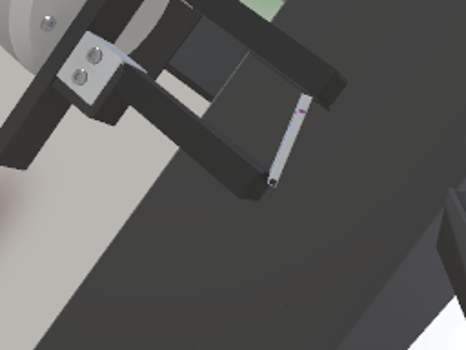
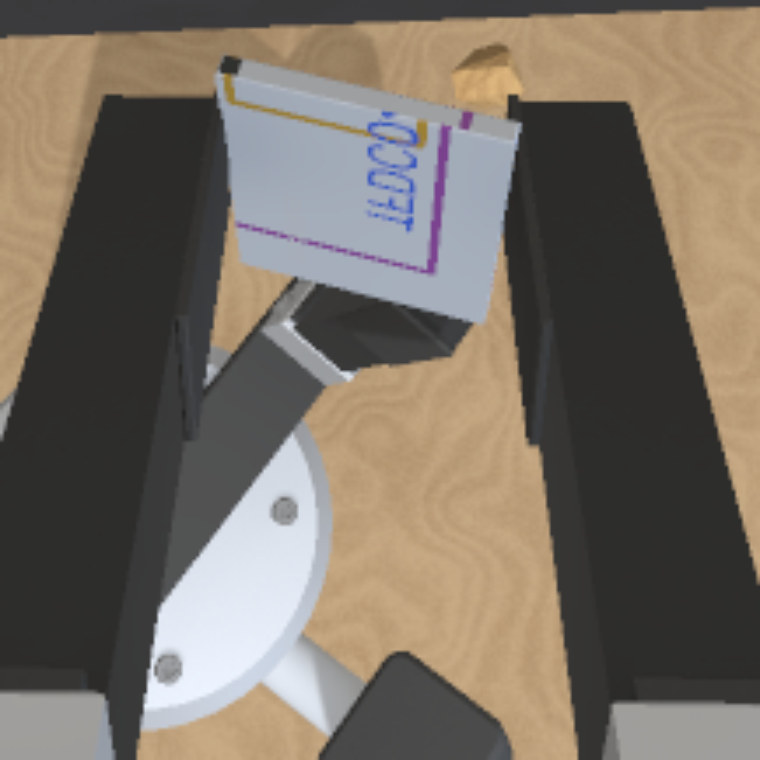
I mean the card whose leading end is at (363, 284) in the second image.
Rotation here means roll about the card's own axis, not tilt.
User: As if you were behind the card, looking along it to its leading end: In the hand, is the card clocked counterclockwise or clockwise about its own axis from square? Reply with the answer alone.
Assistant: clockwise
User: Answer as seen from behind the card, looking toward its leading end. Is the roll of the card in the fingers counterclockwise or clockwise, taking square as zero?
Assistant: clockwise
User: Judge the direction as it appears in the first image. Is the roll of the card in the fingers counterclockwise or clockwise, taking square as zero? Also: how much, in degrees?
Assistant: counterclockwise, 15°
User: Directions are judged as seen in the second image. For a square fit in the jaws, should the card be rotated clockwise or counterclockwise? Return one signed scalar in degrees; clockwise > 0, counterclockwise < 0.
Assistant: -15
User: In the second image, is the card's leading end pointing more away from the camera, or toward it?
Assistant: away
